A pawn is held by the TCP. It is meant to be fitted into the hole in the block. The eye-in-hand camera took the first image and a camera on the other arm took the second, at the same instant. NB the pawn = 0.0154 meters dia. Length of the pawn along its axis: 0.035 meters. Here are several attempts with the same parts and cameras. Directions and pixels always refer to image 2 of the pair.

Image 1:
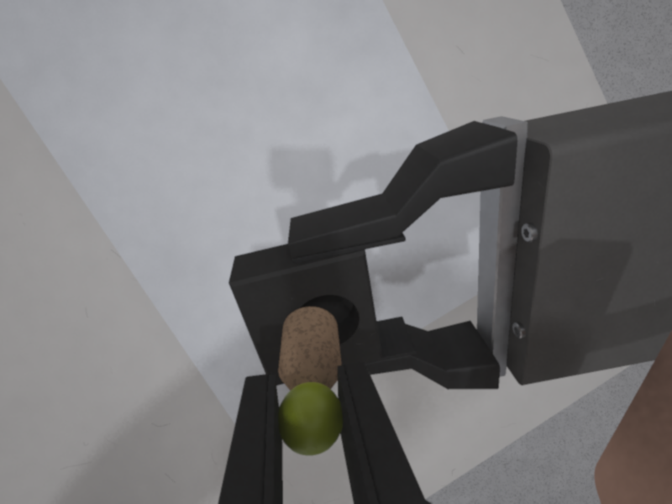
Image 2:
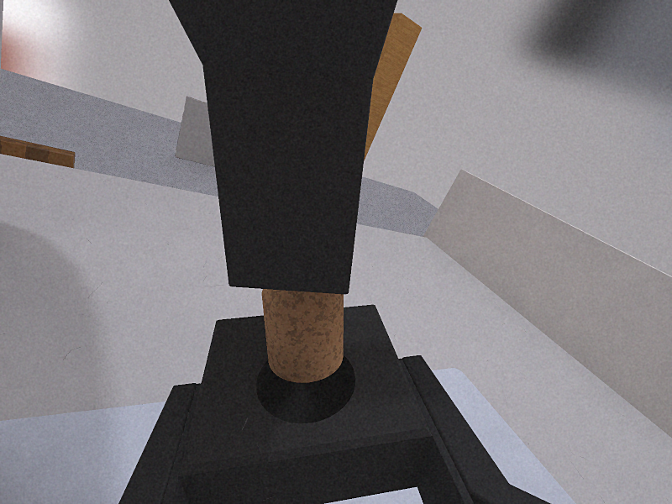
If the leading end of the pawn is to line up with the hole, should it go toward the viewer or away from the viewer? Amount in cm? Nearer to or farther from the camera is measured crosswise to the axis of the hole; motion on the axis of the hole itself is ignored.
0.49 cm toward
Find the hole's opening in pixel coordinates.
[306, 378]
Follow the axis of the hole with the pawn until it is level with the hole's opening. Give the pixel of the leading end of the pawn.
[306, 359]
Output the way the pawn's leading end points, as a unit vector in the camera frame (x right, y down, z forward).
[0.00, 0.92, 0.39]

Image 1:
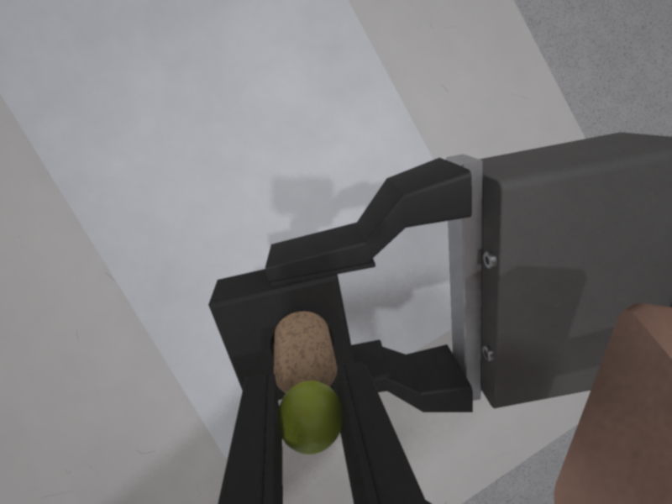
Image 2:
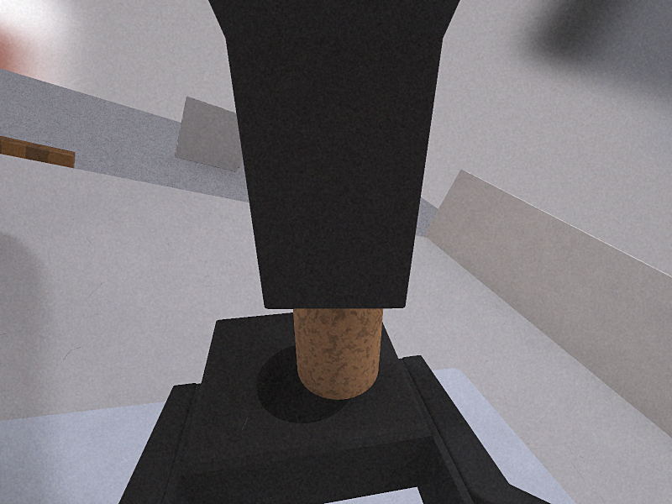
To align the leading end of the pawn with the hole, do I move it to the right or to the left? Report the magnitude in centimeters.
0.62 cm left
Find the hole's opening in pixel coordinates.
[306, 378]
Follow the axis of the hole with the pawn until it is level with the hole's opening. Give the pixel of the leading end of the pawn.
[337, 378]
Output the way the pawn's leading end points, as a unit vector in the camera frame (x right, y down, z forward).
[0.00, 0.88, 0.47]

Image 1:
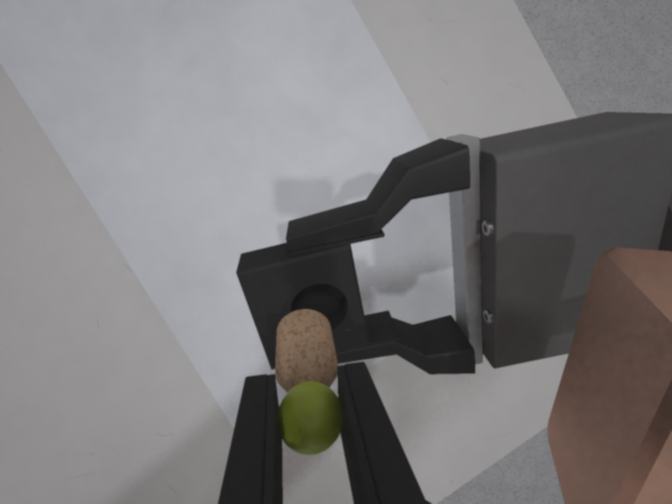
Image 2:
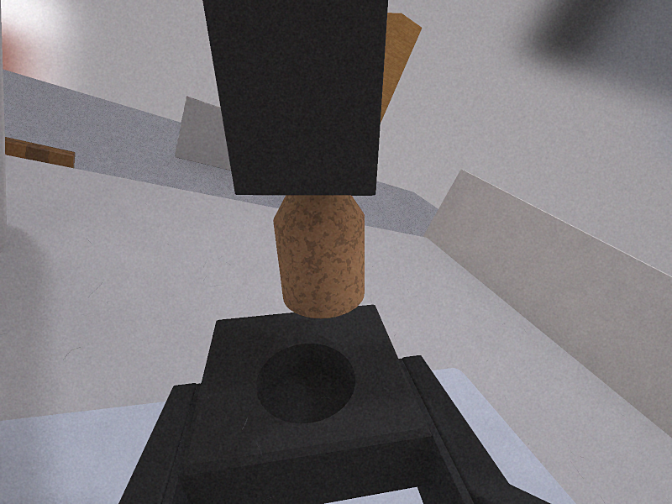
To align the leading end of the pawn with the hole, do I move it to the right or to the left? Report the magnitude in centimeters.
0.40 cm left
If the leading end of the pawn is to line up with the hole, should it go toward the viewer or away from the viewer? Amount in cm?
0.57 cm toward
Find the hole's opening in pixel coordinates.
[306, 378]
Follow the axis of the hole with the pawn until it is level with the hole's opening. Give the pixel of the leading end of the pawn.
[325, 355]
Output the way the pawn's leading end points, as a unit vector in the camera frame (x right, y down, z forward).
[0.04, 0.90, 0.44]

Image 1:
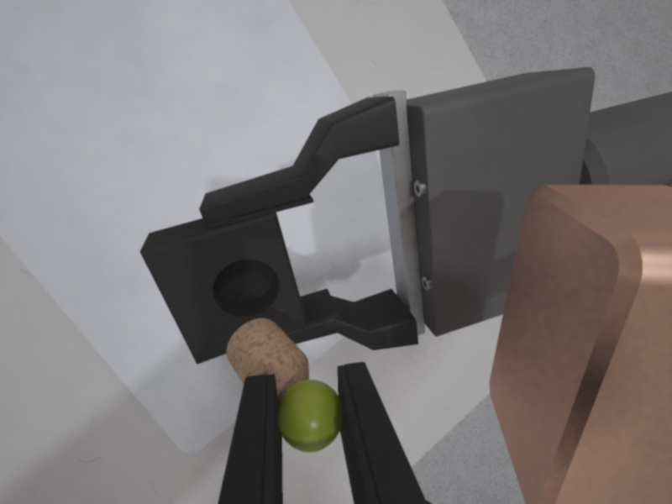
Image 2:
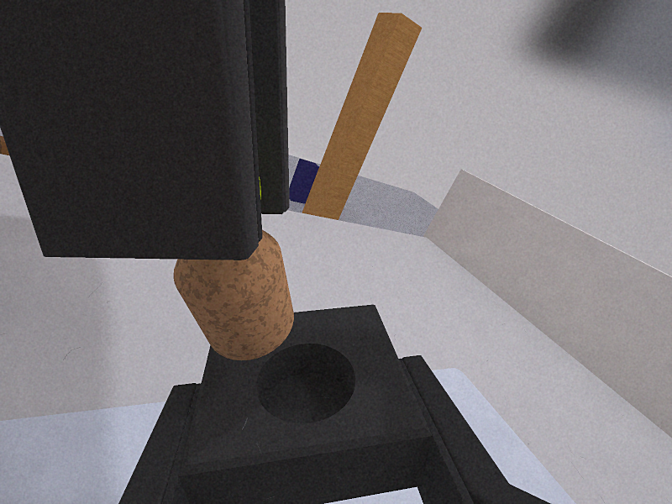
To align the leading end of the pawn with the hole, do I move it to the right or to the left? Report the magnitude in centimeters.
0.90 cm right
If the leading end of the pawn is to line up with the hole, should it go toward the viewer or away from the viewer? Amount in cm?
0.28 cm toward
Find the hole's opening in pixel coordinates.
[306, 378]
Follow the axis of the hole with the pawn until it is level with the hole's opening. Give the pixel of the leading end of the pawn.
[259, 375]
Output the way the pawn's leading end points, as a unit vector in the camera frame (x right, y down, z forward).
[0.03, 0.70, 0.72]

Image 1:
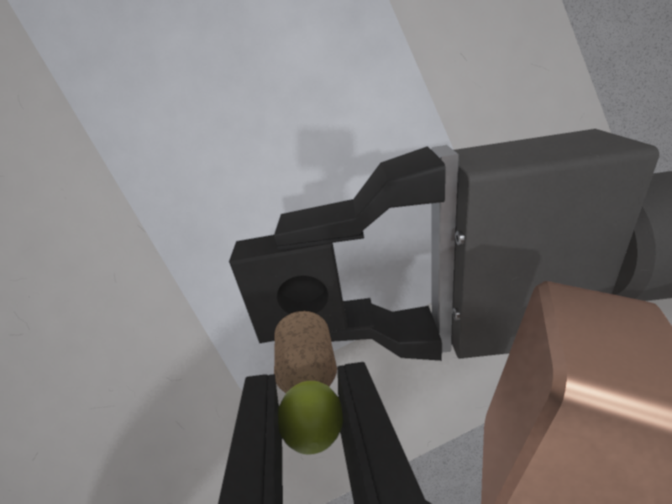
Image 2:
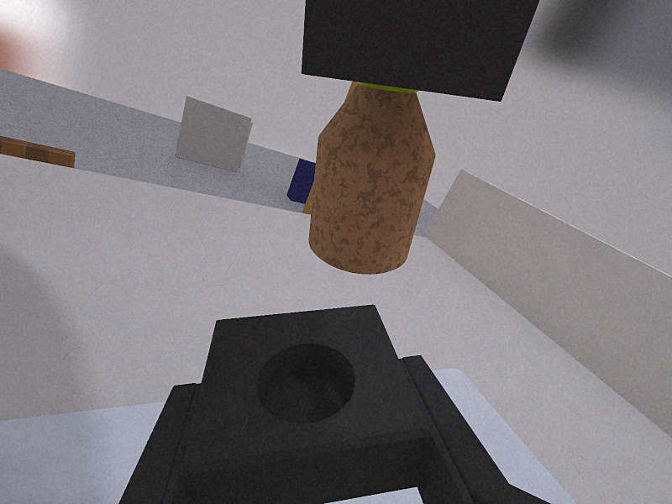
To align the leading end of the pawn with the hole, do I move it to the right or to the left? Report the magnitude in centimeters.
0.92 cm left
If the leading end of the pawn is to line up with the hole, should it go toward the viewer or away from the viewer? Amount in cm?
0.03 cm away
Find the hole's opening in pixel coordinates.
[306, 378]
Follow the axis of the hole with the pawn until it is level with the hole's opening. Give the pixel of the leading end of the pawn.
[353, 378]
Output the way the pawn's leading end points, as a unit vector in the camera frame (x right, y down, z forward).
[-0.12, 0.84, 0.52]

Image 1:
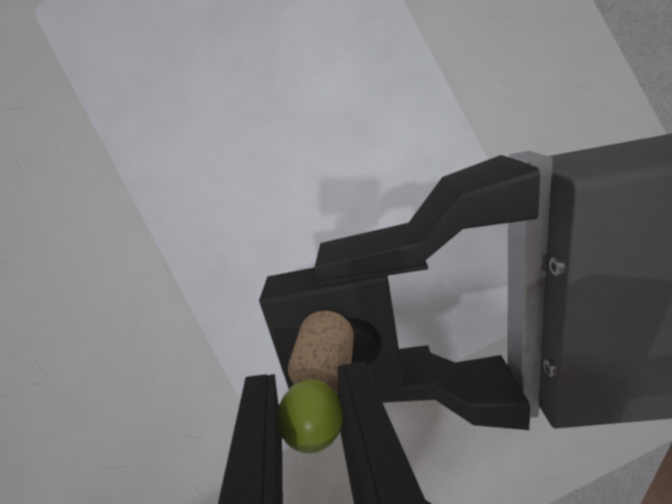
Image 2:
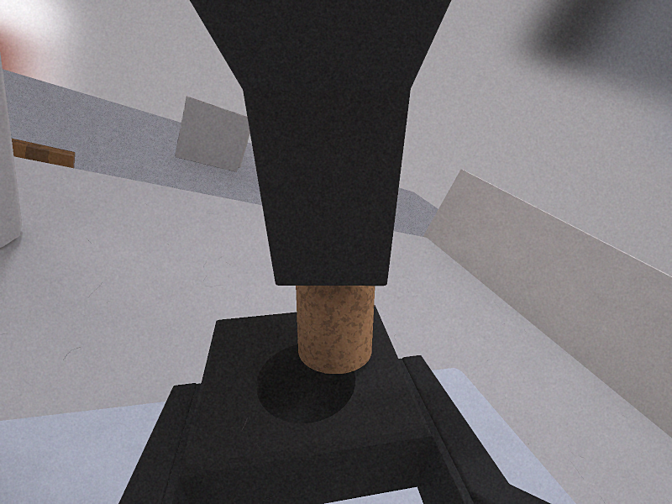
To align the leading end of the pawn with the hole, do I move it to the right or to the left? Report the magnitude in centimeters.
0.60 cm left
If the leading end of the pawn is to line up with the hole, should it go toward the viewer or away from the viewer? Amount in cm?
0.60 cm toward
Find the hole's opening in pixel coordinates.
[306, 378]
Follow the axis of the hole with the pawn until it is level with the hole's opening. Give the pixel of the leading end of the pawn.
[334, 354]
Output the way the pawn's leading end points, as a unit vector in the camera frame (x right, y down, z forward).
[-0.01, 0.94, 0.35]
